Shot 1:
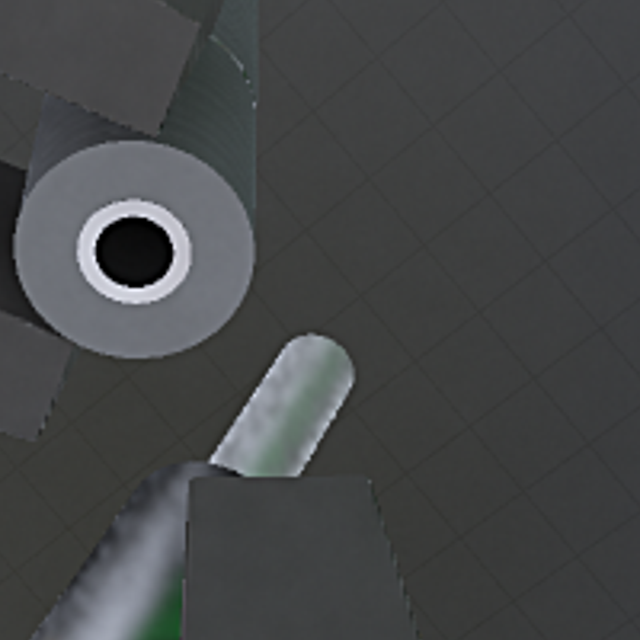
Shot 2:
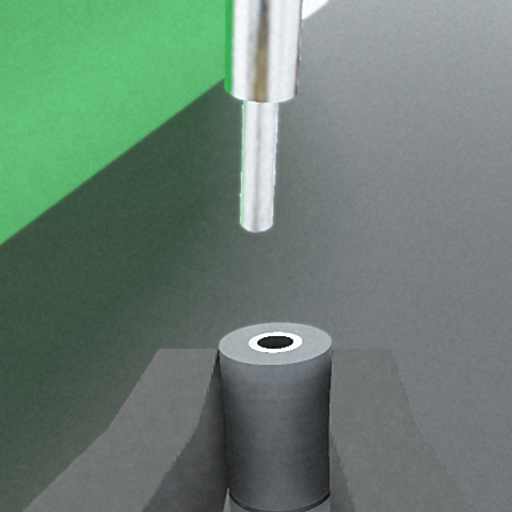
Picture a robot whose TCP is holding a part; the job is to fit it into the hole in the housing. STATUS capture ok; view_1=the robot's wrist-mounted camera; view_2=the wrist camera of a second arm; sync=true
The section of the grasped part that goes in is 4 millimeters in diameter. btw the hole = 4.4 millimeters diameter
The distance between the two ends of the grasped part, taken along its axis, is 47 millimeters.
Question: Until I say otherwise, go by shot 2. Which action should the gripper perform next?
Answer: Tilt the part's tail end 4° left and 17° away from the camera, pivoting on its leading end. Shift the part 1.7 mm right and 10.0 mm toward the camera. Then guide it straight in.
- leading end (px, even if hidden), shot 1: (319, 364)
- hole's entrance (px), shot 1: (134, 252)
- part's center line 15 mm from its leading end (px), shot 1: (229, 508)
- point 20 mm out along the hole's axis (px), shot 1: (114, 428)
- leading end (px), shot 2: (256, 226)
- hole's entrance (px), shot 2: (275, 342)
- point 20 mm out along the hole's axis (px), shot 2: (268, 174)
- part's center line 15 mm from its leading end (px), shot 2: (260, 113)
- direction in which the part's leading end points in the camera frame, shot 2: [-0.10, 0.80, 0.59]
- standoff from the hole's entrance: 11.6 mm
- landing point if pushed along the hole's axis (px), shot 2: (260, 314)
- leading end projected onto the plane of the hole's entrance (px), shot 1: (316, 267)
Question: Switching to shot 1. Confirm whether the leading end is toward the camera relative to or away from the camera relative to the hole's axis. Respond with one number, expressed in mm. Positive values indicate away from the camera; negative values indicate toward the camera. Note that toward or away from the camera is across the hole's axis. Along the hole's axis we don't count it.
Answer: 0.5
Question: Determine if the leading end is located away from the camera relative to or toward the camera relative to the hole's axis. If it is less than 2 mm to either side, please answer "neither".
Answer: neither
